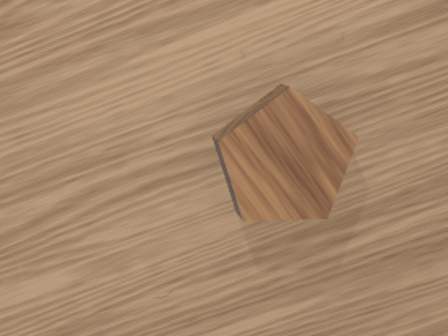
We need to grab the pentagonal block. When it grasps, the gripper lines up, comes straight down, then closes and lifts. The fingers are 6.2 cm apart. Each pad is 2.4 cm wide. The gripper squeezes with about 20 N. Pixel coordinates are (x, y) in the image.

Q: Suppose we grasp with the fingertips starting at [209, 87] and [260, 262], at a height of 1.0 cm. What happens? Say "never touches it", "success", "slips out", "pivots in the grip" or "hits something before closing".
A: success
